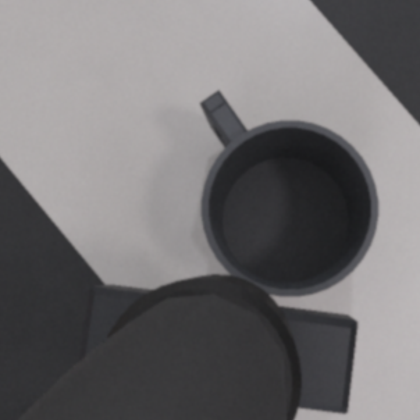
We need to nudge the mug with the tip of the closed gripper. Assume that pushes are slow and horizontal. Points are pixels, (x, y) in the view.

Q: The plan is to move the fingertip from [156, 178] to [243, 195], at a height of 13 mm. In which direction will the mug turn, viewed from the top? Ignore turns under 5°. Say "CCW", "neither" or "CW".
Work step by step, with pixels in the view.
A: In the view, it goes mostly right.
The center of mass is at [280, 207].
The push's line passes through the center of mass.
Pushing right, through the center of mass, slides it with almost no turn.
Answer: neither
